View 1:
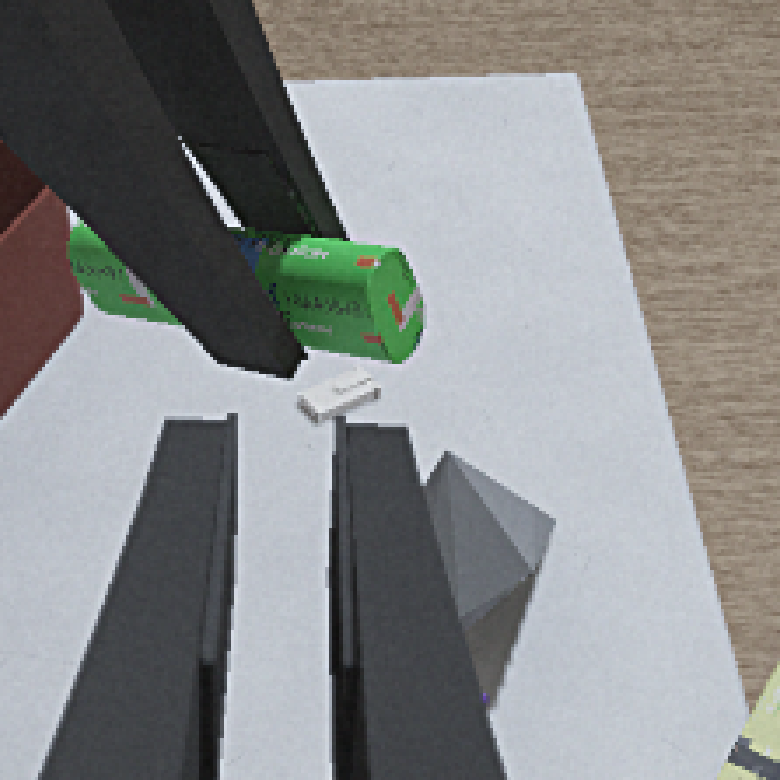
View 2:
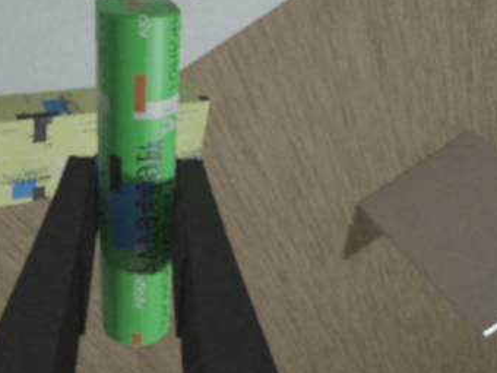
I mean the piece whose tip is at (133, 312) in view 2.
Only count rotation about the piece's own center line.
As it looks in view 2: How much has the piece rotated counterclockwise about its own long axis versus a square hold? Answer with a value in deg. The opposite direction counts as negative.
+8

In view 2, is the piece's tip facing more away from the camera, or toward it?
Away
